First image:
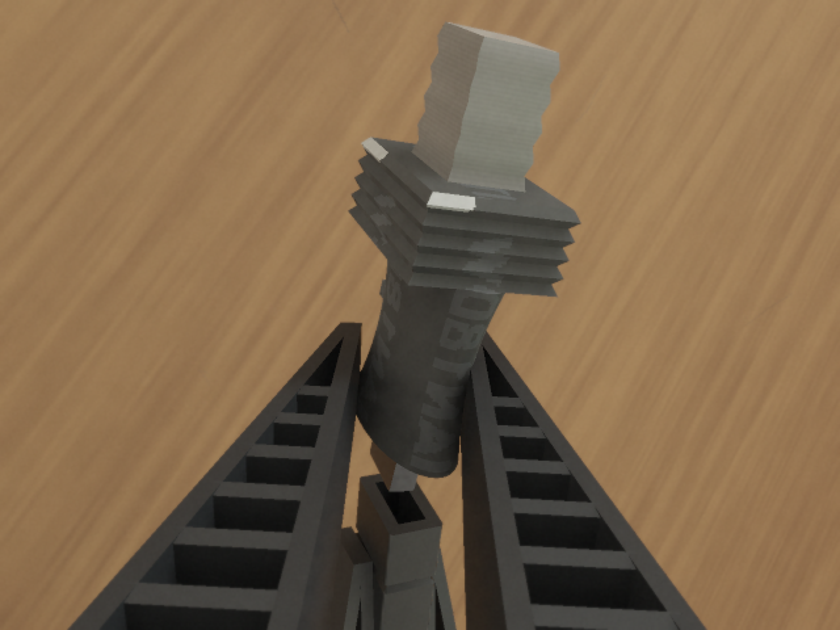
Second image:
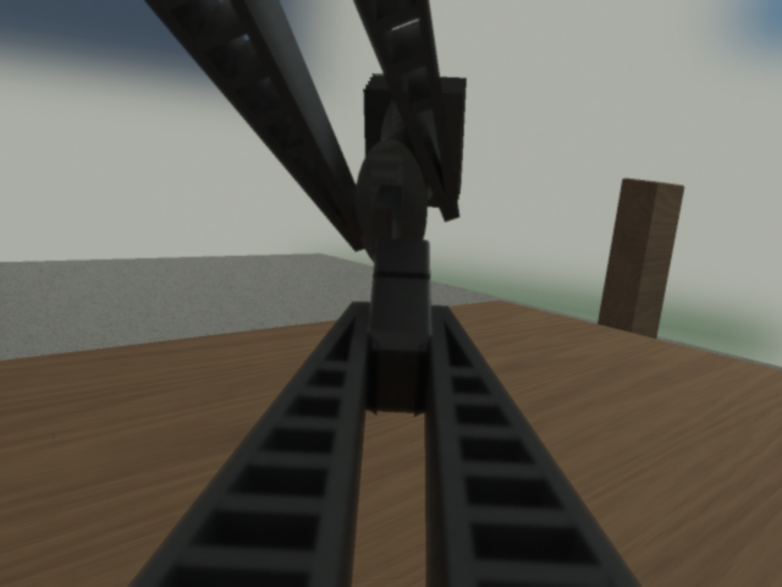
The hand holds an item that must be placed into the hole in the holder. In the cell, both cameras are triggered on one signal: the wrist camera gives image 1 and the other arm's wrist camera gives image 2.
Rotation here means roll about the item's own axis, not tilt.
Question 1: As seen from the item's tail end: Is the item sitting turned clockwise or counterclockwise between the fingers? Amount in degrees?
counterclockwise, 21°
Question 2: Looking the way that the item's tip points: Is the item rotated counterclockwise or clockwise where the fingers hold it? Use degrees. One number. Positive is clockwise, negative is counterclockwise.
-21
